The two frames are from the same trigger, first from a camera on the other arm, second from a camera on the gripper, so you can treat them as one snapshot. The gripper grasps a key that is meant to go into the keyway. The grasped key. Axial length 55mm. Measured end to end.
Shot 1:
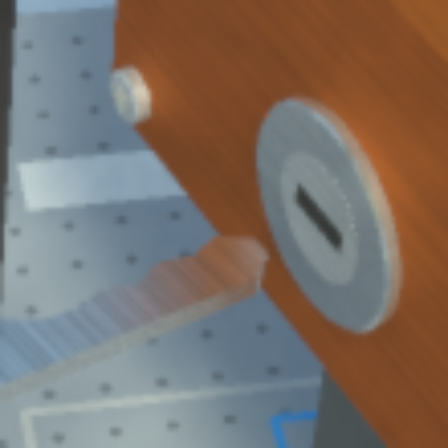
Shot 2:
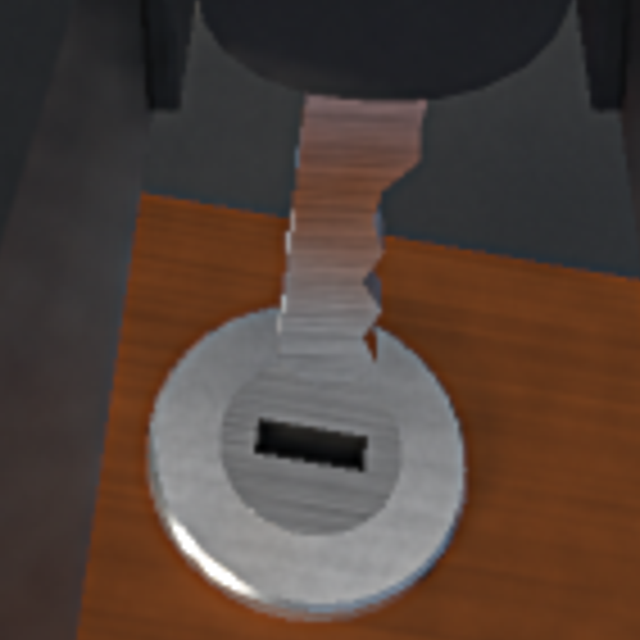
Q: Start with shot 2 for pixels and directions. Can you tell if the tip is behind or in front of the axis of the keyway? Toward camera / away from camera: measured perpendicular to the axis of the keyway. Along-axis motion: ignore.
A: behind

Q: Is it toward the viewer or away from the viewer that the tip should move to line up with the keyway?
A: toward

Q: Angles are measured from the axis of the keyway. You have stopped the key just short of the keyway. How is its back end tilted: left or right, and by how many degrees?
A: Left, 4°

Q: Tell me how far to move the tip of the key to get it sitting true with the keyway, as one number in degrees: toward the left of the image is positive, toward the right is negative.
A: 4°

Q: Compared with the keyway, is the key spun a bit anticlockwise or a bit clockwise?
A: anticlockwise

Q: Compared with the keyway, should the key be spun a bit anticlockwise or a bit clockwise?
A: clockwise

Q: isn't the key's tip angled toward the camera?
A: no

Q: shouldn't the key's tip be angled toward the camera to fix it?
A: yes
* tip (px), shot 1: (258, 253)
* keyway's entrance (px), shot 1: (318, 218)
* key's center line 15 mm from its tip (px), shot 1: (131, 306)
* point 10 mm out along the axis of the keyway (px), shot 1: (230, 252)
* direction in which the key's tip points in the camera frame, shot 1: [0.84, -0.34, 0.43]
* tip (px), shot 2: (328, 370)
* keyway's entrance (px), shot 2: (311, 445)
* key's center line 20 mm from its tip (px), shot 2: (351, 208)
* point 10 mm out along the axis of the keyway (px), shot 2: (334, 365)
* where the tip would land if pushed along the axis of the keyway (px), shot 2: (313, 423)
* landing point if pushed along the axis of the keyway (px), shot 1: (317, 230)

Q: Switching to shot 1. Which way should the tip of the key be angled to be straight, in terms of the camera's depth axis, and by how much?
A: Toward the camera, 6°

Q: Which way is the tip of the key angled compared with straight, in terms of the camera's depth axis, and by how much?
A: Away from the camera, 6°
